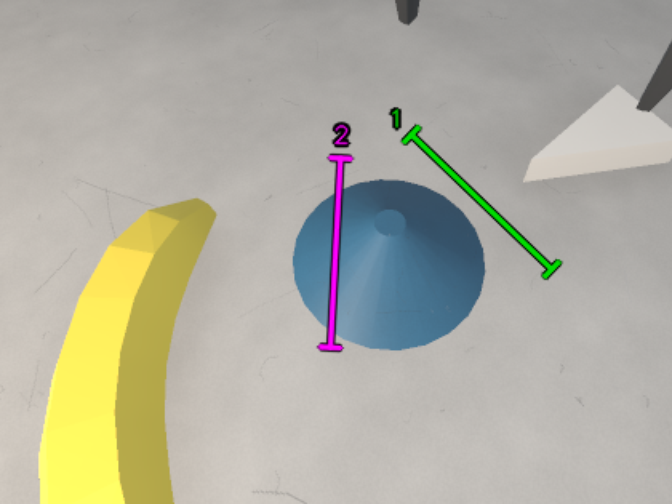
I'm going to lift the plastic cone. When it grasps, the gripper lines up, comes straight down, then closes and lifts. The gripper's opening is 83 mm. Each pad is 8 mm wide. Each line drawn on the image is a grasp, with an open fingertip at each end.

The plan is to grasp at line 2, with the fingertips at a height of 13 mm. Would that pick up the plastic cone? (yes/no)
no
